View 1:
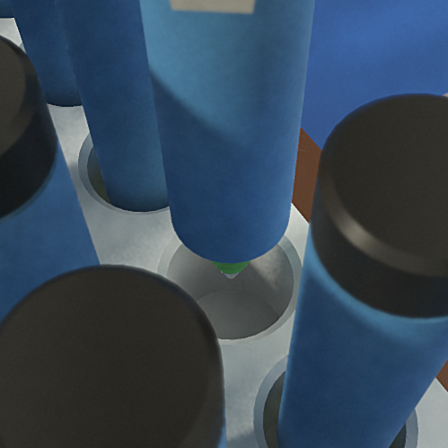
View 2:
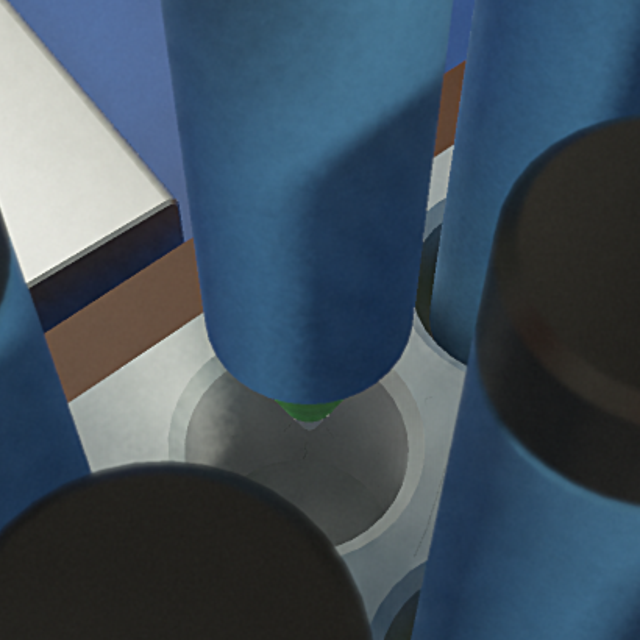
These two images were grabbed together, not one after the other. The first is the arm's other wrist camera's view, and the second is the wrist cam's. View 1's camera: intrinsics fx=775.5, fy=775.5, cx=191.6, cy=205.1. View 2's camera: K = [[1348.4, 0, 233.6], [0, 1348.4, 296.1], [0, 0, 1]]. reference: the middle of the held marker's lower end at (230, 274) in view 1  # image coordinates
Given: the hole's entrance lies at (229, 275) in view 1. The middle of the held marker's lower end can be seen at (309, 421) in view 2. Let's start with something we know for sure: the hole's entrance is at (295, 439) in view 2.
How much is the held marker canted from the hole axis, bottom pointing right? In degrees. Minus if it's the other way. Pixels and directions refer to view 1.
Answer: 0
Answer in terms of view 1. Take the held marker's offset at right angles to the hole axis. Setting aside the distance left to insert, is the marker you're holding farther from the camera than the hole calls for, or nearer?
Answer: Nearer
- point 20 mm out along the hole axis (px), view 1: (228, 220)
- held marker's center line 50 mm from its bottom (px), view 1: (228, 93)
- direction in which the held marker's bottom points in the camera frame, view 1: [0.05, 0.52, 0.85]
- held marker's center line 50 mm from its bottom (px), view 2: (307, 109)
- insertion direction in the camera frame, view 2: [0.05, 0.52, 0.85]
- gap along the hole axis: 4 mm
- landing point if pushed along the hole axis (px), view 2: (309, 436)
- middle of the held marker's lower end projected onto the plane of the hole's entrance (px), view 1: (231, 282)
